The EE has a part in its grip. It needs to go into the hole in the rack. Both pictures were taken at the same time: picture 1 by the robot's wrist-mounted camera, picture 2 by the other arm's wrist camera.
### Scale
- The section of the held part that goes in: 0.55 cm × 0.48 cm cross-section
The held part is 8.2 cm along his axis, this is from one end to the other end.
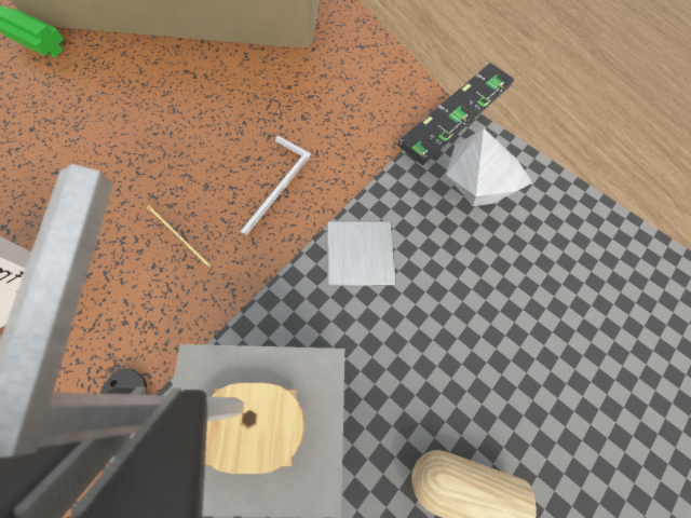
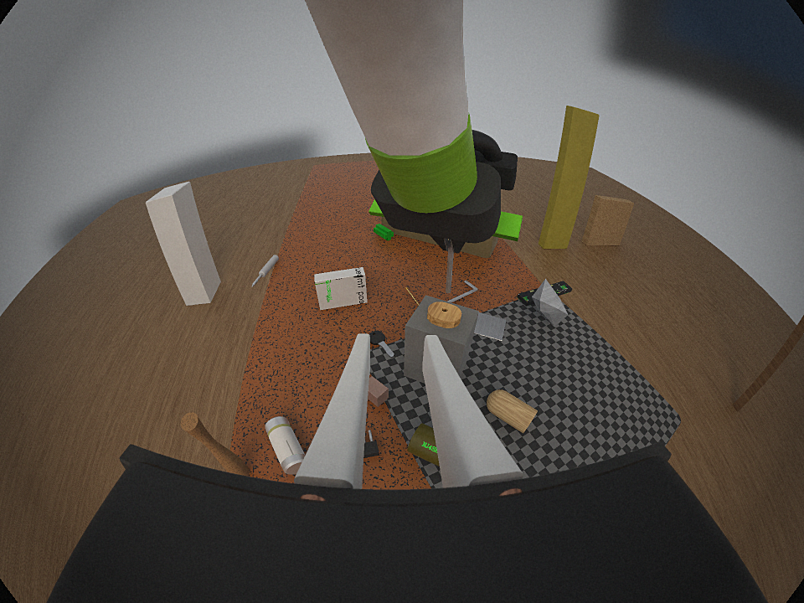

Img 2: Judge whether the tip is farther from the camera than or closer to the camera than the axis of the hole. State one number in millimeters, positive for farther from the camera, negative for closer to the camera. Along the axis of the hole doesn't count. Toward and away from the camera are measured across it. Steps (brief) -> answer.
Tip at [448, 292], hole at [444, 309]
Gap along the axis ≈ 20.8 mm
Pushed straight in, it lands at [445, 307]
Its miss has a component of 2.3 px farther from the camera
Scale that way ≈ 0.61 px/mm
Offset = 2.3 / 0.61 = 3.8 mm
=> 3.8
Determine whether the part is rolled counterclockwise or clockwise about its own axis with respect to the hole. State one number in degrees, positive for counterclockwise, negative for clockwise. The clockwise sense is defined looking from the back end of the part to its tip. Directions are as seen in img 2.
0
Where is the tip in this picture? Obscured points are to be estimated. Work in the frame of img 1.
[236, 407]
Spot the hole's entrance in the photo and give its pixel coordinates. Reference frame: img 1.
[248, 418]
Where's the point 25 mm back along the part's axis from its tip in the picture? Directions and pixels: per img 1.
[206, 409]
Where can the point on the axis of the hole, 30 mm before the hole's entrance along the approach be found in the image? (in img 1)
[226, 423]
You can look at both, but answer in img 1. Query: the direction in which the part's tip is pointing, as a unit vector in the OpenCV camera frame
[0.00, 0.36, 0.93]
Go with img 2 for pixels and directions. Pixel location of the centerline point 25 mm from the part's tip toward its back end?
[449, 271]
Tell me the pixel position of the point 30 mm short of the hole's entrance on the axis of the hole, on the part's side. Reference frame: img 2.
[447, 286]
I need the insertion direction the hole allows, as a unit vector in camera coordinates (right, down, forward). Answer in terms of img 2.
[-0.01, 0.77, 0.63]
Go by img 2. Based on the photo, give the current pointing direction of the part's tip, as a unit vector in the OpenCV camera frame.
[0.03, 0.78, 0.62]
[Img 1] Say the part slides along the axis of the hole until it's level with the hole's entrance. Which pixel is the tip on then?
[249, 406]
